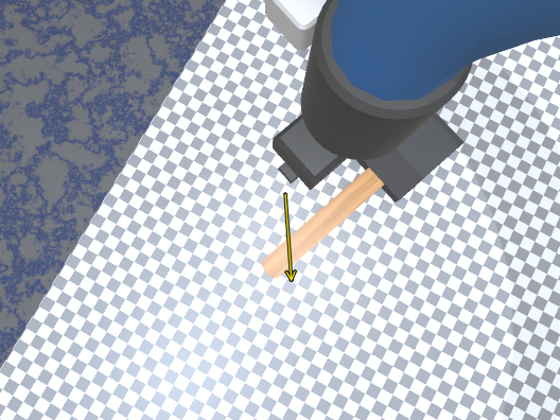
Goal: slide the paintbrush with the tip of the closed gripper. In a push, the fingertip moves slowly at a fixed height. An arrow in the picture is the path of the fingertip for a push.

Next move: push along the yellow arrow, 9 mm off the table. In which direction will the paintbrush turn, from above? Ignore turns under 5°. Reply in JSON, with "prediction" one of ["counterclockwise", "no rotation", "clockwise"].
{"prediction": "counterclockwise"}
